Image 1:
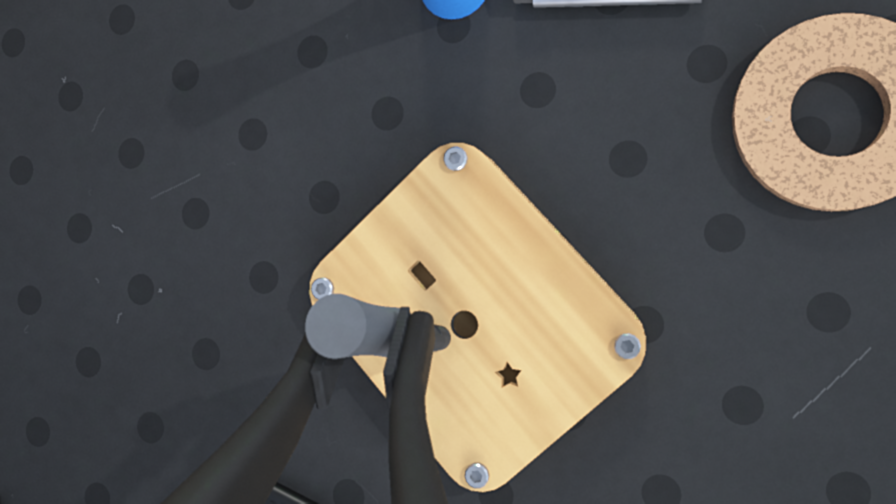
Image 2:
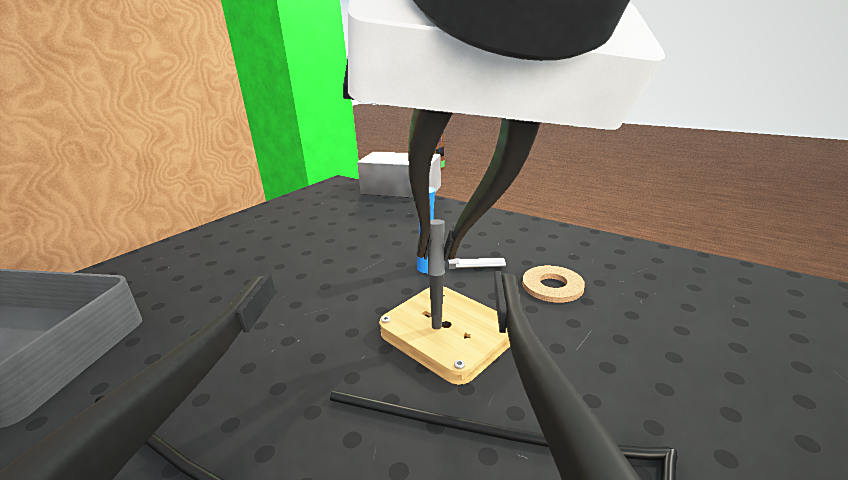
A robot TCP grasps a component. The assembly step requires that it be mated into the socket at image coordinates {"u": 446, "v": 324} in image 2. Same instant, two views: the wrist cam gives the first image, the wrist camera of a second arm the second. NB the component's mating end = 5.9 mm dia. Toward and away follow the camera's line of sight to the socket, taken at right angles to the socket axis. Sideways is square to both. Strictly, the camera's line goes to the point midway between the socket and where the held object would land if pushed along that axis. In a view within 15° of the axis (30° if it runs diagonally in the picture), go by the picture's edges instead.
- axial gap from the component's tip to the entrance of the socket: 1 mm
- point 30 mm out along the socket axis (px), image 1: [427, 337]
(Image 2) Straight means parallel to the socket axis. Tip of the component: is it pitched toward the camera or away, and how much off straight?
Toward, 7.4°
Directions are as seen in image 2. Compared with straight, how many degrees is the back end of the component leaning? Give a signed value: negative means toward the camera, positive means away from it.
+7.4°
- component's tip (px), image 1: [439, 337]
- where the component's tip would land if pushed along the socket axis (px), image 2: [436, 328]
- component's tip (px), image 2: [436, 327]
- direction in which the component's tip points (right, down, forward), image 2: [0.02, 0.95, 0.33]
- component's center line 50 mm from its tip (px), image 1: [368, 329]
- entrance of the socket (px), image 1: [464, 324]
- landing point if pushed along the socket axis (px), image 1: [440, 337]
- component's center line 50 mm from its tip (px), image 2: [436, 247]
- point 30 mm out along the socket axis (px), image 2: [445, 281]
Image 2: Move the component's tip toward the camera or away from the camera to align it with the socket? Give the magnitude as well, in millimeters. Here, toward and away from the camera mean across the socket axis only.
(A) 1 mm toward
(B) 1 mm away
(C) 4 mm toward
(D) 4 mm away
D
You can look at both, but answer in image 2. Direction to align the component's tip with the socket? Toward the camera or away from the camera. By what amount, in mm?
away, 4 mm
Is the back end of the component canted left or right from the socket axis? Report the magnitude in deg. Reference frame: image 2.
right, 1.3 degrees
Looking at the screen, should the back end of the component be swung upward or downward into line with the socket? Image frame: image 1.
downward
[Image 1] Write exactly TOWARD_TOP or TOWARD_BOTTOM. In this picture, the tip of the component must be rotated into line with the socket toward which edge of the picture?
TOWARD_TOP
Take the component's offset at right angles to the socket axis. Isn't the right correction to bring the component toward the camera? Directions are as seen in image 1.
Yes
